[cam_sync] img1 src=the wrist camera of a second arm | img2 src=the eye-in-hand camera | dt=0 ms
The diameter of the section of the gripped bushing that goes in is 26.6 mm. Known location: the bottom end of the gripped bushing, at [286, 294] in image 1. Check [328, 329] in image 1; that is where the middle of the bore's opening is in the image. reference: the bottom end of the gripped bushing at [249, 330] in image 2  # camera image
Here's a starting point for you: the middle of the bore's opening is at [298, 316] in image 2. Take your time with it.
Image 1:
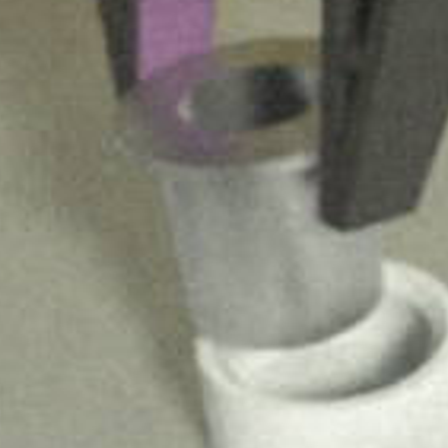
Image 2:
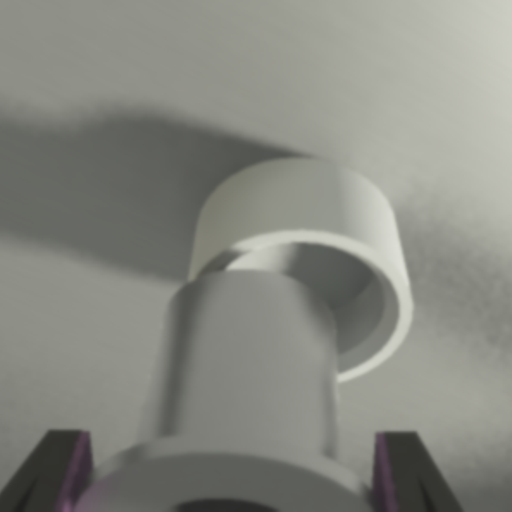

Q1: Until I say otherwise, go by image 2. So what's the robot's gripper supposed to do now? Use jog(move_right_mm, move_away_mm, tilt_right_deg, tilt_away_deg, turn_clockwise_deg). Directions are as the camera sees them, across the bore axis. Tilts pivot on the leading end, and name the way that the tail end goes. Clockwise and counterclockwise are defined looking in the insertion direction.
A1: jog(7.6, -0.6, 2, -1, 0)
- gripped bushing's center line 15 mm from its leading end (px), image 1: [270, 197]
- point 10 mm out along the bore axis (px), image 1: [320, 265]
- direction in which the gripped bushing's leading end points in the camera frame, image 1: [0.15, 0.81, 0.56]
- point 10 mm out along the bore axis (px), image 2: [300, 372]
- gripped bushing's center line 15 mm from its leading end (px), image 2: [240, 423]
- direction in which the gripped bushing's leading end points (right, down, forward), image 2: [0.04, -0.52, 0.85]
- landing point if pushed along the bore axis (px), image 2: [249, 318]
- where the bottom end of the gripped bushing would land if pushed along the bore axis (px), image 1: [288, 309]
